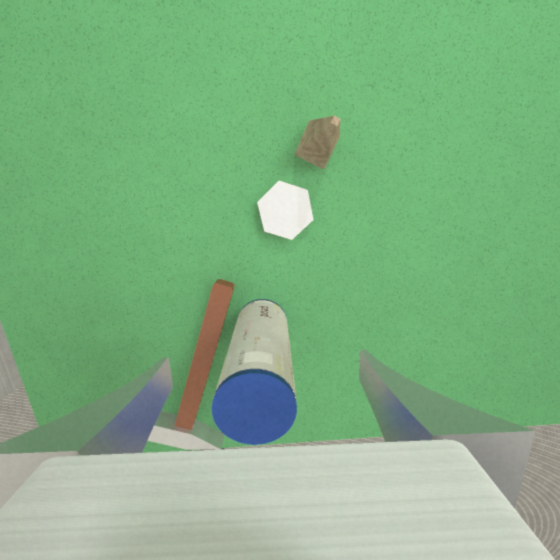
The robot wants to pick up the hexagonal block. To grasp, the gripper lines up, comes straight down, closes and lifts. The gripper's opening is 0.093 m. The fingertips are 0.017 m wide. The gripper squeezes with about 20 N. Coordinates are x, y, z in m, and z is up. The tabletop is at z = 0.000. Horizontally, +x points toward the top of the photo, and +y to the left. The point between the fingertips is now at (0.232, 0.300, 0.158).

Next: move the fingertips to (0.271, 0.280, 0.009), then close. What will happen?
A finger catches its edge, and pushes it aside.
